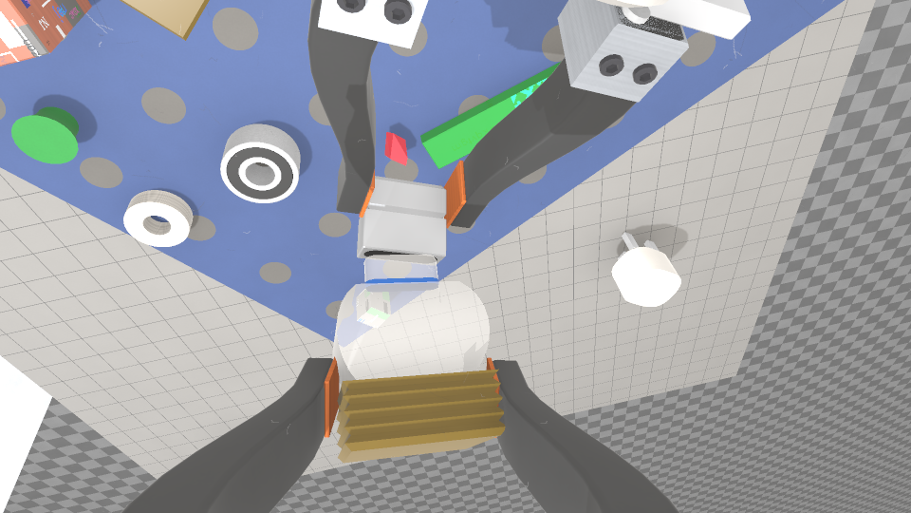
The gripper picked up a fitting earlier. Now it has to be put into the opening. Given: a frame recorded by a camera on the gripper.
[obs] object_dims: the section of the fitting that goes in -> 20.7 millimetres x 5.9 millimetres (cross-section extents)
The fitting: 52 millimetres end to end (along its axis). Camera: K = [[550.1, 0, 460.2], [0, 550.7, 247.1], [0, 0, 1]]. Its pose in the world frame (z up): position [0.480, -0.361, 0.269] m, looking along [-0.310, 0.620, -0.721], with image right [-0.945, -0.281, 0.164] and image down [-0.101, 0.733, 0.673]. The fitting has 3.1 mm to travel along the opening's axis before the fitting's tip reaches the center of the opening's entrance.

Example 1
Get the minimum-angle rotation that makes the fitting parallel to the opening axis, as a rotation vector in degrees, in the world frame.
[-7, 4, -2]
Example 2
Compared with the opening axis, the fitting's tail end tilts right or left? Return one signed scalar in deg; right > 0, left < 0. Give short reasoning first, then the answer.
Leading end at (400, 258)
50 mm back along its center line: (416, 441)
If it were straight, that would be at (394, 444)
The difference has a component of 21.2 px right
At about 3.96 px/mm, that's 21.2 / 3.96 = 5.4 mm
Its tail end leans asin(5.4 / 50) = 6° that way, so its leading end points left
Answer: 6
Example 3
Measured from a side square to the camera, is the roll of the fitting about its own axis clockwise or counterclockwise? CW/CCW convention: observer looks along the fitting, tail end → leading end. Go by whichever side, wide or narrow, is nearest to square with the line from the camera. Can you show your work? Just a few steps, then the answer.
Across its leading end, its midline runs from (366, 259) to (433, 258)
Square to the camera, that would run from (366, 261) to (433, 255)
So it's rolled about 10° clockwise
Answer: Clockwise
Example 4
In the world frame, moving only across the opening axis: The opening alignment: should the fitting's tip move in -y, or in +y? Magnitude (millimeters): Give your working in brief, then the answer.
Move right ≈ 0.3 mm, along [-0.98, -0.19, 0.11]
Move away from the camera ≈ 8.2 mm, along [-0.22, 0.85, -0.48]
y: 0.3 × -0.19 + 8.2 × 0.85 = 6.9 mm
Answer: +y, 6.9 mm
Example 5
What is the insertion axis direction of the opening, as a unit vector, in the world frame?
[0.00, -0.49, -0.87]
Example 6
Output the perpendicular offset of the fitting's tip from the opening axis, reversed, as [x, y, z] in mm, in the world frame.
[-2.1, 7.0, -3.9]
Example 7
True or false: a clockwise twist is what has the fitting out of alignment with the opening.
False
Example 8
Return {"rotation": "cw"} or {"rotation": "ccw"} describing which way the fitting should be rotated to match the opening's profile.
{"rotation": "cw"}
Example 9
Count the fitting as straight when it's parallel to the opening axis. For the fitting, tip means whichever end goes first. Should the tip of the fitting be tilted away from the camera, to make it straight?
No
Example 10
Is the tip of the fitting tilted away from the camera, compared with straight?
Yes
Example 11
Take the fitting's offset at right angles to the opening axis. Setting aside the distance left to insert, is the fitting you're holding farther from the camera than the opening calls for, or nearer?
Nearer
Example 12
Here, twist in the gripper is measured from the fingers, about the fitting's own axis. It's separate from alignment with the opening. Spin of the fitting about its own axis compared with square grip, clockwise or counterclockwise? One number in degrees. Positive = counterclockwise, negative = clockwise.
-9
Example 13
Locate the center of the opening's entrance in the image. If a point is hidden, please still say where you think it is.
(401, 257)
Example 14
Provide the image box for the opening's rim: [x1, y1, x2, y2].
[366, 251, 435, 262]
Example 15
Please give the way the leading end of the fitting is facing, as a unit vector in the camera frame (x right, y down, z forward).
[-0.12, -0.91, 0.40]
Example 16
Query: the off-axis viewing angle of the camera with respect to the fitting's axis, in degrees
67°
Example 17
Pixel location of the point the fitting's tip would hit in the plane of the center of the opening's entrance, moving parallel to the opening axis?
(400, 248)
